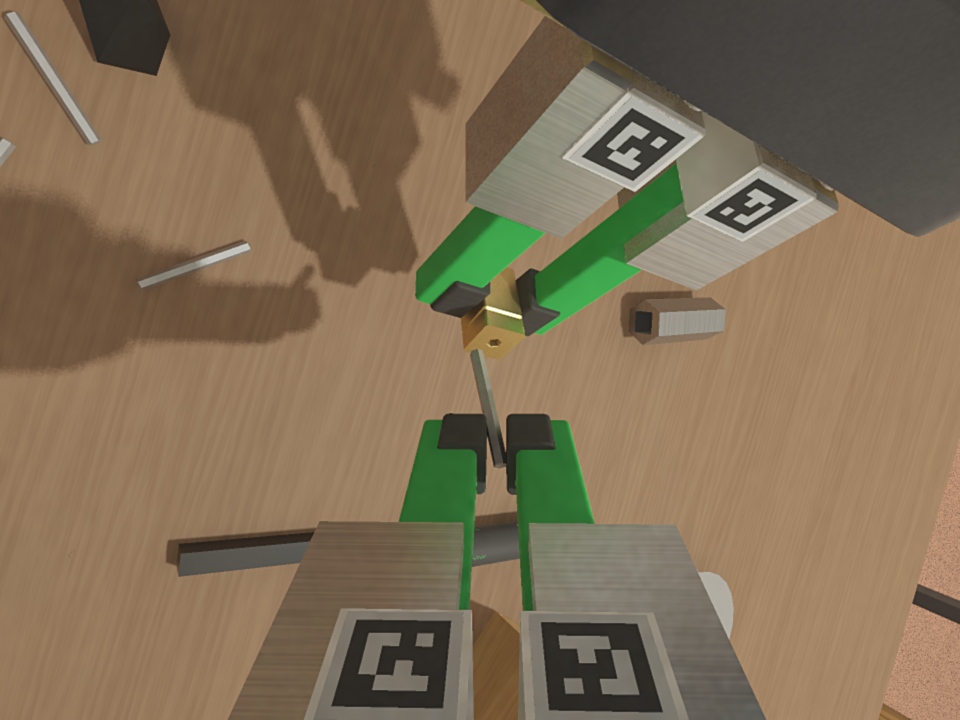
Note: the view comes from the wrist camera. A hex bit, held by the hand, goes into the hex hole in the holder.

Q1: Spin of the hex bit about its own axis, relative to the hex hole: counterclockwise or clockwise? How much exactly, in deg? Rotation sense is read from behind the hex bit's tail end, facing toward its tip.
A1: Can't tell exactly from this view: probably between 5° clockwise and 27° counterclockwise. A closer look or another angle would help.
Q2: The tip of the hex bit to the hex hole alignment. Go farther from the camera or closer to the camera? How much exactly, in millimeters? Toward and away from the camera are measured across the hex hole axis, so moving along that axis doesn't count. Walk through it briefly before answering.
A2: Tip at [476, 352], hex hole at [494, 343]
Gap along the axis ≈ 4.6 mm
Pushed straight in, it lands at [474, 337]
Its miss has a component of 7.9 px closer to the camera
Scale that way ≈ 2.13 px/mm
Offset = 7.9 / 2.13 = 3.7 mm
=> 3.7 mm farther
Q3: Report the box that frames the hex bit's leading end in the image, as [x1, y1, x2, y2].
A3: [469, 348, 482, 355]
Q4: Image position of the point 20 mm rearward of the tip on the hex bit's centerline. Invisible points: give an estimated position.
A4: [491, 420]
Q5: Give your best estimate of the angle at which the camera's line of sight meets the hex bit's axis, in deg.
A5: 58
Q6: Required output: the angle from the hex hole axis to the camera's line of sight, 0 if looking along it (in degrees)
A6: 56
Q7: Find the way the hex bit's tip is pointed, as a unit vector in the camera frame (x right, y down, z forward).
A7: [-0.18, -0.83, 0.52]
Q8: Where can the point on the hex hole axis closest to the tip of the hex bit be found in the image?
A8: [496, 357]
